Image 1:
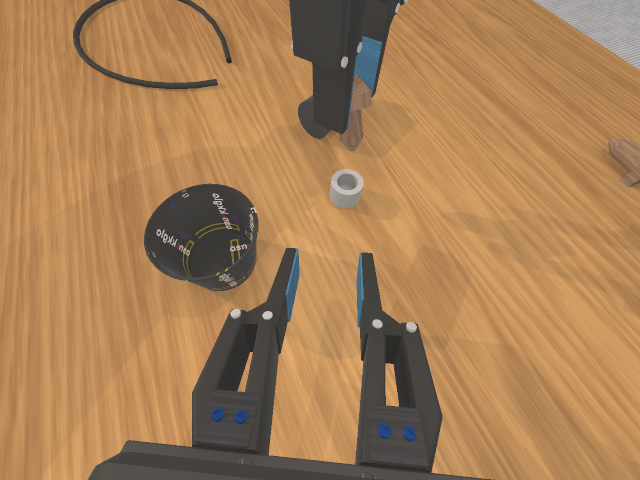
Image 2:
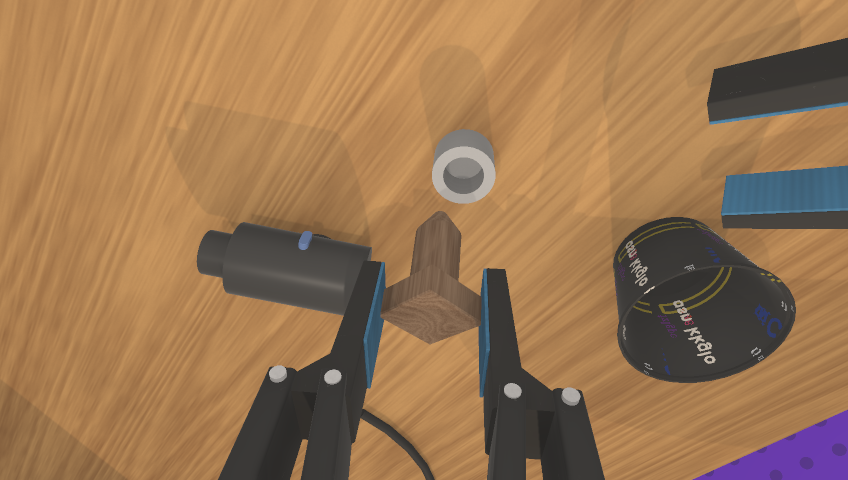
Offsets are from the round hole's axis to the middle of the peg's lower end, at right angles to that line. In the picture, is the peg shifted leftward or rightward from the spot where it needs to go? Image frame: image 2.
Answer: It's shifted leftward.
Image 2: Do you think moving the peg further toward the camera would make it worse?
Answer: No
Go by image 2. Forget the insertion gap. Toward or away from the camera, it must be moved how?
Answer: Toward the camera
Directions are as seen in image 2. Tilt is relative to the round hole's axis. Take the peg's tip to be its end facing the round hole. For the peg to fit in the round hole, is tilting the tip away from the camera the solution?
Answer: Yes
